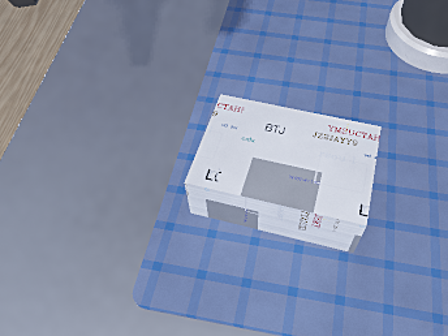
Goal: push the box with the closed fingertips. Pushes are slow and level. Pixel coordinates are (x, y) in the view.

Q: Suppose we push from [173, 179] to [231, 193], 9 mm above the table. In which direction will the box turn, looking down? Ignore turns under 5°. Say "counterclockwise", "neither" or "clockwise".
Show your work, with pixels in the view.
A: In the view, it goes mostly right.
The center of mass is at [284, 170]. Projected to the push's height, it's at [283, 178].
The push's line passes below the center of mass.
Pushing right, below the center of mass, turns it counterclockwise.
Answer: counterclockwise
